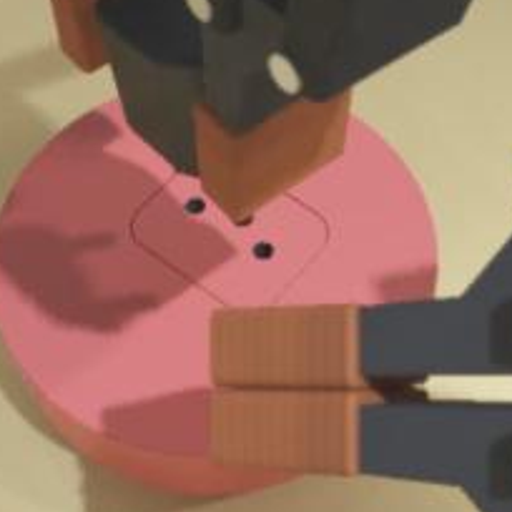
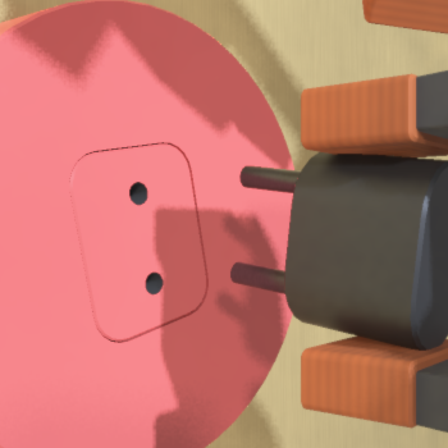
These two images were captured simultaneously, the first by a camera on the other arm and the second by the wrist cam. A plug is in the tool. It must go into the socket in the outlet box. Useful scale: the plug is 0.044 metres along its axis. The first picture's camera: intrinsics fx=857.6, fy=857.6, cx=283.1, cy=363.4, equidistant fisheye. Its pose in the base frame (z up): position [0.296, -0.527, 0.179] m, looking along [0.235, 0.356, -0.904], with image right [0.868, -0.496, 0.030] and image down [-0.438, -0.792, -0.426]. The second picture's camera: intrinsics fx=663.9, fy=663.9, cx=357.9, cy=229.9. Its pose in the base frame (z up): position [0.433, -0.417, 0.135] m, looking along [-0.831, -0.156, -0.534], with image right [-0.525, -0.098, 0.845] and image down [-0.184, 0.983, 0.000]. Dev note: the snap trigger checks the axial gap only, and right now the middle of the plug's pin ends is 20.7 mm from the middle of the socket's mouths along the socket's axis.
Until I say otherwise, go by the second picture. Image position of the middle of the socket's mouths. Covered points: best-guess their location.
[146, 239]

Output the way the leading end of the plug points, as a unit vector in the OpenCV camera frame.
[-0.85, -0.13, 0.51]

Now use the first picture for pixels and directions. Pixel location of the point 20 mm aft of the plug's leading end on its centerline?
[197, 118]

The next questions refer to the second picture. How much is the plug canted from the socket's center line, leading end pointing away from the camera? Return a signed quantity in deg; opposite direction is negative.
-1

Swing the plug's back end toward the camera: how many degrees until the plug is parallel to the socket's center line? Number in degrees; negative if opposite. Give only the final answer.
1

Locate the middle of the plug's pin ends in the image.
[240, 224]

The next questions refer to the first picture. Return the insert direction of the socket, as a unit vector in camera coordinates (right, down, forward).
[-0.03, 0.43, 0.90]

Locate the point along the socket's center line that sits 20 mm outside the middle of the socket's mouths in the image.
[226, 171]

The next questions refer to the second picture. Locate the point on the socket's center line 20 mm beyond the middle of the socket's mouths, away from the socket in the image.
[217, 239]

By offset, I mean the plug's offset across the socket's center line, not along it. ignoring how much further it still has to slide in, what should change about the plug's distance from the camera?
make it closer

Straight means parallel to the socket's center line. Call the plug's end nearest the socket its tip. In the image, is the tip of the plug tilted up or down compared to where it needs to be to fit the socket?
up

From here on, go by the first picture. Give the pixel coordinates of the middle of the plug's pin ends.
[212, 193]

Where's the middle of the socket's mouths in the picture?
[228, 227]

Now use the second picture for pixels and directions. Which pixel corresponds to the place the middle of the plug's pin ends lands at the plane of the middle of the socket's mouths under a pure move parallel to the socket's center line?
[168, 224]

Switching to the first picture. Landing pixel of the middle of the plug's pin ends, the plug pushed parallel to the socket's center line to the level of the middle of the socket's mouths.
[216, 250]

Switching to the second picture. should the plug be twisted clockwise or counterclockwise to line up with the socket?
counterclockwise

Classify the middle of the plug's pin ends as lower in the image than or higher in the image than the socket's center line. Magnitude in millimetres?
Higher, 3.0 mm

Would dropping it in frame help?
Yes
